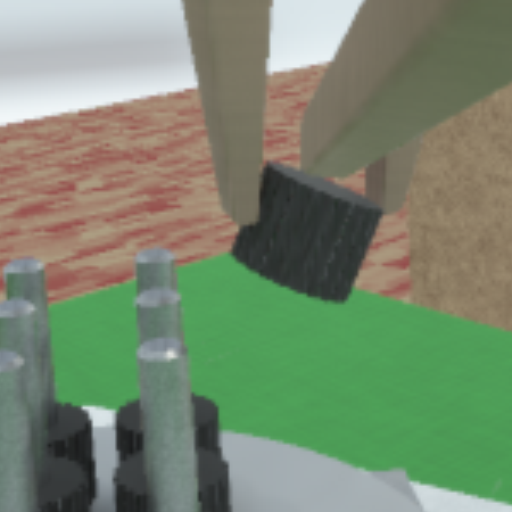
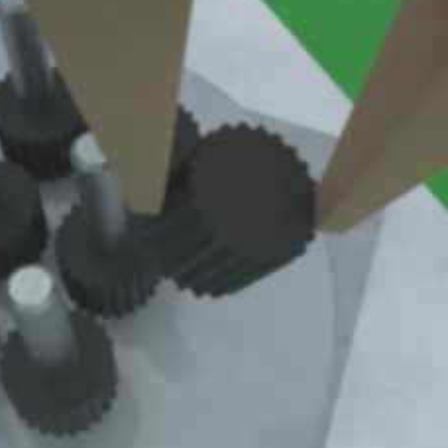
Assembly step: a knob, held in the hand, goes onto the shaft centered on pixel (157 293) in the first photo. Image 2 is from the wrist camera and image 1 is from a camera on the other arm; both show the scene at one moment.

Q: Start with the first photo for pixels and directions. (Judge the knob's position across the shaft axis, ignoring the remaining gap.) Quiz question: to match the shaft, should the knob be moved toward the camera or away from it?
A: Away from it
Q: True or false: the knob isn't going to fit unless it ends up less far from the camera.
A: False
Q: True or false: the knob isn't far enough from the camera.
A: True
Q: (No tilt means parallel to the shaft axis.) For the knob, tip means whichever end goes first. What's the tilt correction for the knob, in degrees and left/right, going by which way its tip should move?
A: 25° right
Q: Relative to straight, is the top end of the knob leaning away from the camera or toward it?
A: It leans 5 degrees away from the camera.
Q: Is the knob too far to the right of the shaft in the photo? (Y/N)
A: Y
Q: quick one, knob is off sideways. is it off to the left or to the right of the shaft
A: to the right
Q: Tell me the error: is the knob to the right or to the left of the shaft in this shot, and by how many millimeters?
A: To the right, 25 millimeters
